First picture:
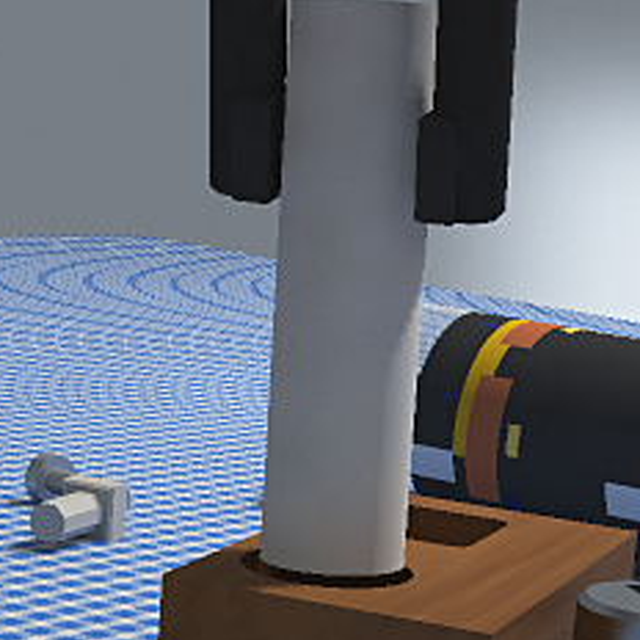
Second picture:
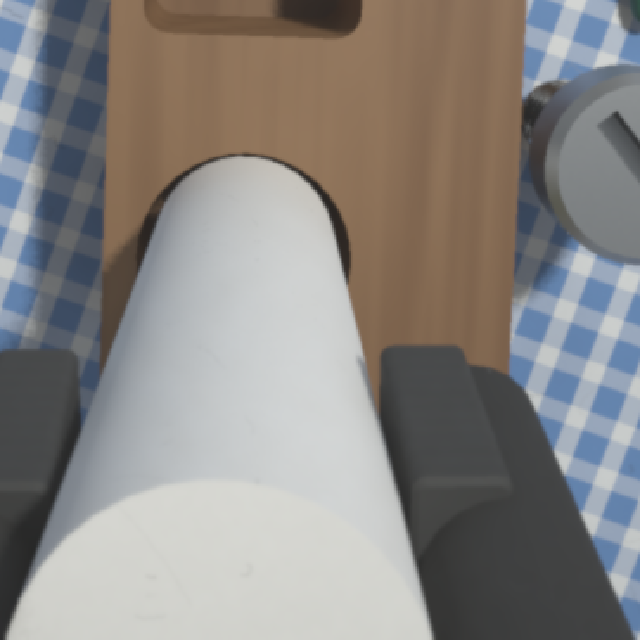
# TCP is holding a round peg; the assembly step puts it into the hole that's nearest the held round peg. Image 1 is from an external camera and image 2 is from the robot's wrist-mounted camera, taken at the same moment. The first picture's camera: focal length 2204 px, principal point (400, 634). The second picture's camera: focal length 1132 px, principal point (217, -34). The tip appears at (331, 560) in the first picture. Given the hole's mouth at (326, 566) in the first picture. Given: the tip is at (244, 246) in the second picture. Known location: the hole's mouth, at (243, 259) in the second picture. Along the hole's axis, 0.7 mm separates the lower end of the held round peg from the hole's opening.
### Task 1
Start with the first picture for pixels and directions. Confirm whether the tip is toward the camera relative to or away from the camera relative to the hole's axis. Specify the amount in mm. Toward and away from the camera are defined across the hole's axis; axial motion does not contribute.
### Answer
2.3 mm away
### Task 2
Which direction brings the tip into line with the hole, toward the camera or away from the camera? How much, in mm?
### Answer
2.3 mm toward
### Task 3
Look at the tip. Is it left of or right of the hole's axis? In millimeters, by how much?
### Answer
0.8 mm right
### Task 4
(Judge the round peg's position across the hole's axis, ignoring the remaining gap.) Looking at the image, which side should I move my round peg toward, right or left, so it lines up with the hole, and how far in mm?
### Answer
Left, 0.8 mm
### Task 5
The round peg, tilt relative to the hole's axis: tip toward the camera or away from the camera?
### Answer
Toward
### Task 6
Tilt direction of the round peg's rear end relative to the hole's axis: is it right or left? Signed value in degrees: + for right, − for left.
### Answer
-1.5
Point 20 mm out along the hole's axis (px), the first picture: (336, 464)
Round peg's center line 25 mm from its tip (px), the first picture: (339, 432)
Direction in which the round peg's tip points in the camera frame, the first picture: [-0.07, 0.97, 0.22]
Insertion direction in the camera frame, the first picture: [-0.10, 0.96, 0.26]
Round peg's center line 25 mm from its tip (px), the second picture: (241, 297)
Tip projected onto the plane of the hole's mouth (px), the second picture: (244, 244)
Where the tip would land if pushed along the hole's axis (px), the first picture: (331, 564)
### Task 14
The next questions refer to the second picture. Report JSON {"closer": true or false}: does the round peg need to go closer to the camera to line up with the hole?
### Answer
{"closer": false}
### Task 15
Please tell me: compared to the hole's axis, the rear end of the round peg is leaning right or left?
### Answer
Left
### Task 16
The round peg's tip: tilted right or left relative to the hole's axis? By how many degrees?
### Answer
1.9° right
